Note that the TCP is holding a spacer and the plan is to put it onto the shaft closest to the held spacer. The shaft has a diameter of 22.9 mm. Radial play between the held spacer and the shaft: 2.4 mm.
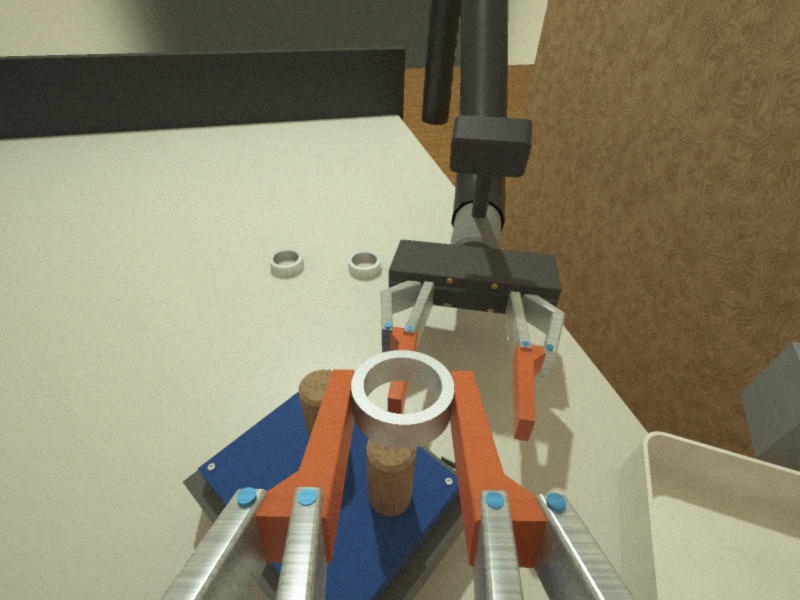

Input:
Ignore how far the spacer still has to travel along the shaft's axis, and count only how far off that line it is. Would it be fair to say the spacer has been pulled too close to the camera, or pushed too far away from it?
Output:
pulled
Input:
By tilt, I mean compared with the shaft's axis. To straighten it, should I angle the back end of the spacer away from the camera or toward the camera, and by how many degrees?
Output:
Toward the camera, 9 degrees
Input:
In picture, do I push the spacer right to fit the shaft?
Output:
No
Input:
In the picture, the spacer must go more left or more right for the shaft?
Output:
More left
